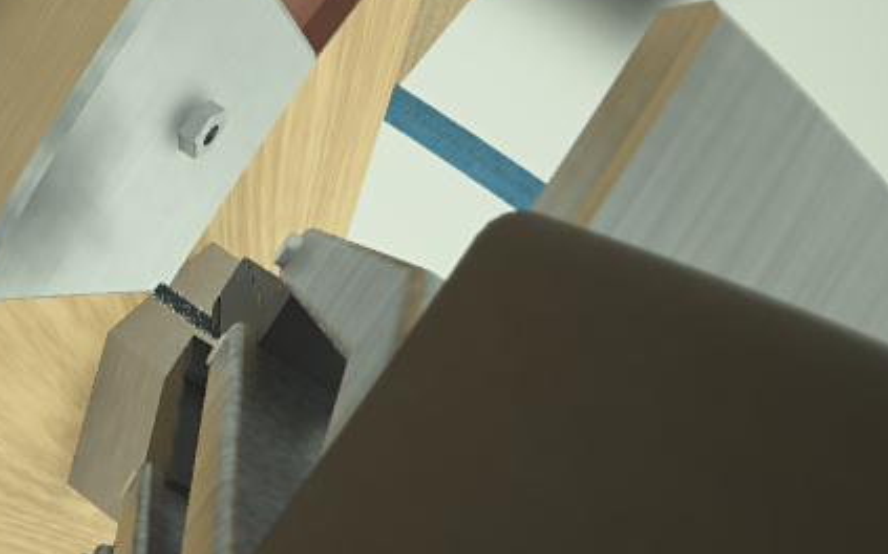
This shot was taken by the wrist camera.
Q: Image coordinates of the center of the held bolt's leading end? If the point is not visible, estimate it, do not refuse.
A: [156, 288]
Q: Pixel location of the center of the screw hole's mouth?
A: [211, 135]
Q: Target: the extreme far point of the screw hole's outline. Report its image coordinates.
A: [213, 138]
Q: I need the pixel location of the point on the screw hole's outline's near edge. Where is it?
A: [208, 132]
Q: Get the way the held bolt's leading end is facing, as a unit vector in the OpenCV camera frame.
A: [-0.82, -0.57, 0.08]
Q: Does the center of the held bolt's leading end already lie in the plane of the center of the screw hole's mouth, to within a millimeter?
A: no
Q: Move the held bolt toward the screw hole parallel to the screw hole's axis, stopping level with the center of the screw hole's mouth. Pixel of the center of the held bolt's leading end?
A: [140, 277]
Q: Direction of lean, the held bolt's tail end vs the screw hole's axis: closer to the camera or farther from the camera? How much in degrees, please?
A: 2.2 degrees farther
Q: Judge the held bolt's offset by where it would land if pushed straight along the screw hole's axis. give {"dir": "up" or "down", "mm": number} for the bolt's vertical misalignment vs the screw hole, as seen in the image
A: {"dir": "down", "mm": 29}
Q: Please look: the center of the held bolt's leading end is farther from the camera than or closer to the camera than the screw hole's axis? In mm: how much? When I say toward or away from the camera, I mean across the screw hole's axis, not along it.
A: 14 mm farther
